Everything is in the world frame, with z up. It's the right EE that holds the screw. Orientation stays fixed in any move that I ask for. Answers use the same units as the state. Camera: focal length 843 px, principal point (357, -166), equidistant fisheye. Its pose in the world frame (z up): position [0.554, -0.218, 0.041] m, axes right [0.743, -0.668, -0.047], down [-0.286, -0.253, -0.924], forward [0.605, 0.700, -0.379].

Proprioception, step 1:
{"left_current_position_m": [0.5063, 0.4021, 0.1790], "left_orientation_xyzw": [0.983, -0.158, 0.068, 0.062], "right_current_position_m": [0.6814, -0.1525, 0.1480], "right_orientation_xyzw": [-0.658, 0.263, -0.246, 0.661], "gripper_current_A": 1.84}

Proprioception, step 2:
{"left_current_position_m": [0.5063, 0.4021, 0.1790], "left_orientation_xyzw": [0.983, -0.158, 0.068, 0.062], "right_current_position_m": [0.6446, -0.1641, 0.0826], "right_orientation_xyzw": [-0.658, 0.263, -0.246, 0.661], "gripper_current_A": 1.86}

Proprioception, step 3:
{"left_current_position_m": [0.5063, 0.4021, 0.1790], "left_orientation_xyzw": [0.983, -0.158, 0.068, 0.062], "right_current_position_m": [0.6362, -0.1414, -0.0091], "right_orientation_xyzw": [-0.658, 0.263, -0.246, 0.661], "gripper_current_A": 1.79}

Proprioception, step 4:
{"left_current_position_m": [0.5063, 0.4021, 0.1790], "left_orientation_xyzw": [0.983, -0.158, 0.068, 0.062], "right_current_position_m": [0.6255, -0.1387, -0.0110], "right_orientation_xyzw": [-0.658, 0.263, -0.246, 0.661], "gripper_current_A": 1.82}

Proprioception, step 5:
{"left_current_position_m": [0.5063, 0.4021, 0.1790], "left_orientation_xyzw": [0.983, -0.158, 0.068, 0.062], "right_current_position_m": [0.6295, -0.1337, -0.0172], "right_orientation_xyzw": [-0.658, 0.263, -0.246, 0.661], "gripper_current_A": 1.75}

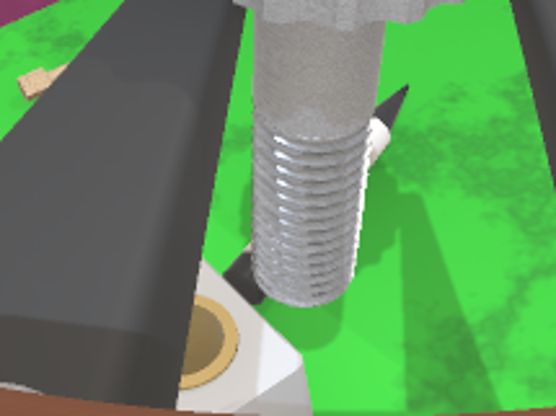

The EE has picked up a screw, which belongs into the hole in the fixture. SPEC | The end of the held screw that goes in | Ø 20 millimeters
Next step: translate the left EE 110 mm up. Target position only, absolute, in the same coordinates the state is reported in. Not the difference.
[0.5063, 0.4021, 0.2890]
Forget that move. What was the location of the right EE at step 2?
[0.6446, -0.1641, 0.0826]
